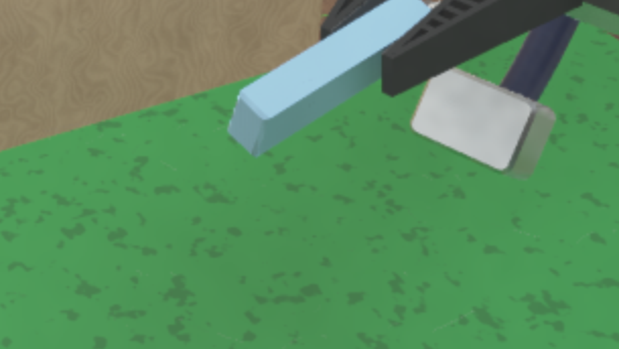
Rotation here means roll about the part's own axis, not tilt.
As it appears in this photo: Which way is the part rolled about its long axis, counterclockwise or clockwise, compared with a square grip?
Clockwise

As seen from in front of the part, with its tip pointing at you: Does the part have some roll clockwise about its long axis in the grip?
Yes

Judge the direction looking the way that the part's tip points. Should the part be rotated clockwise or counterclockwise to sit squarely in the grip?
Clockwise
